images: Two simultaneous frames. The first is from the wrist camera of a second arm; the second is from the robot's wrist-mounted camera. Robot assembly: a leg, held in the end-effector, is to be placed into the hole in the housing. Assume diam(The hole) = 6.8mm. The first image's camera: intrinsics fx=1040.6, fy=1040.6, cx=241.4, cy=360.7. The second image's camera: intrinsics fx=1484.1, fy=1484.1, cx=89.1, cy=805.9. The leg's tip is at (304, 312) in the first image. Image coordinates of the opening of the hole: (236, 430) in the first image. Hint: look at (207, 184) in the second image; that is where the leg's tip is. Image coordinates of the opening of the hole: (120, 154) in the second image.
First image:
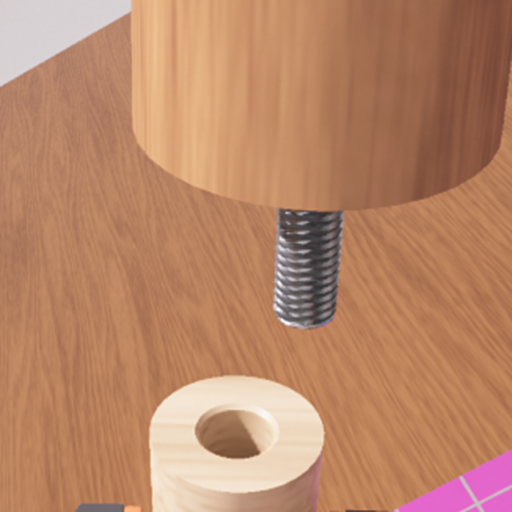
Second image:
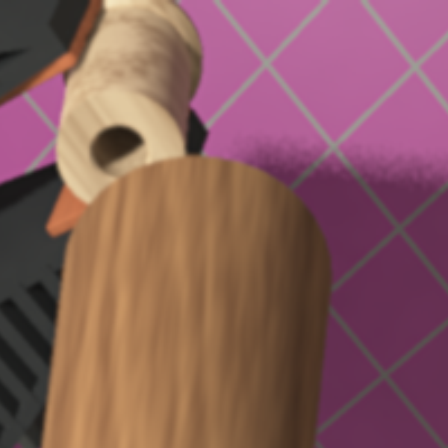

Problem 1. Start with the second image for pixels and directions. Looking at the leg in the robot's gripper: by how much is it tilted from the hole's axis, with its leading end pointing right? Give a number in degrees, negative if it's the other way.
+2
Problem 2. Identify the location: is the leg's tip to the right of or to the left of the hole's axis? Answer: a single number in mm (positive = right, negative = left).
+11
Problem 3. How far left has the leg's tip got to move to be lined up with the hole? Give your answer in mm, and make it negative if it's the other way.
+11
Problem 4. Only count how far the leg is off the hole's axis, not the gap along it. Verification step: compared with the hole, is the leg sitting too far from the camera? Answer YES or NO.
NO
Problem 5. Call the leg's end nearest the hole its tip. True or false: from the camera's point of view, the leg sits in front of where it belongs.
True
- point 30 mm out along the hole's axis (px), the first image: (245, 124)
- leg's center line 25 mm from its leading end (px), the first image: (319, 56)
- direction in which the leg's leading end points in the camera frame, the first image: [-0.01, 0.78, 0.63]
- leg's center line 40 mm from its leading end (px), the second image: (184, 396)
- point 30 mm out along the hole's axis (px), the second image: (101, 299)
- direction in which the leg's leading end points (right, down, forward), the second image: [0.11, -0.80, 0.59]
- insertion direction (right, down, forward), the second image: [0.08, -0.80, 0.60]
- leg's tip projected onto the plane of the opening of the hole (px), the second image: (209, 154)
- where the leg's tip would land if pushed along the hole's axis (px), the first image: (300, 369)
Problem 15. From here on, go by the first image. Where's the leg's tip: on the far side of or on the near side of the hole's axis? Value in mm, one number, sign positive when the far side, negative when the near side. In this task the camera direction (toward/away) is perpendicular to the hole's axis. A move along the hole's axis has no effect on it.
+9
